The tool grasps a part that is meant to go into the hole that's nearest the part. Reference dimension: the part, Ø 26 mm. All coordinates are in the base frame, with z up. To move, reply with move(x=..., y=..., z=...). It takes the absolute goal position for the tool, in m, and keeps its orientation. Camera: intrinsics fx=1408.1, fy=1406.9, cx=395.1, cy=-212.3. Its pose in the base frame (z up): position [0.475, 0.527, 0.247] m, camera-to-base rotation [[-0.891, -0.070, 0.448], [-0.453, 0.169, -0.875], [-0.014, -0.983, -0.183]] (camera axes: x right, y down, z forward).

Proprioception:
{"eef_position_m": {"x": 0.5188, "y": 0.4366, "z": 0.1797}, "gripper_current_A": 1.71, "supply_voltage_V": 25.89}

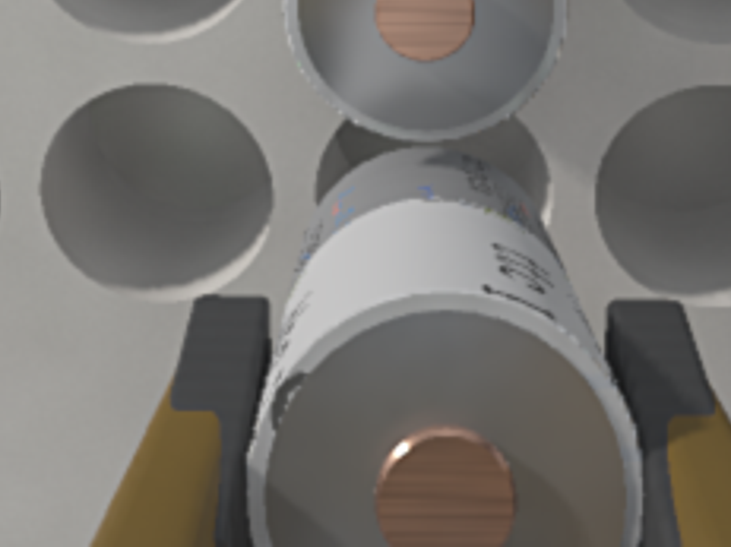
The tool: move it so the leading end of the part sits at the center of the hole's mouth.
move(x=0.5267, y=0.4184, z=0.1785)
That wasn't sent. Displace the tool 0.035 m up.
move(x=0.5188, y=0.4366, z=0.2147)
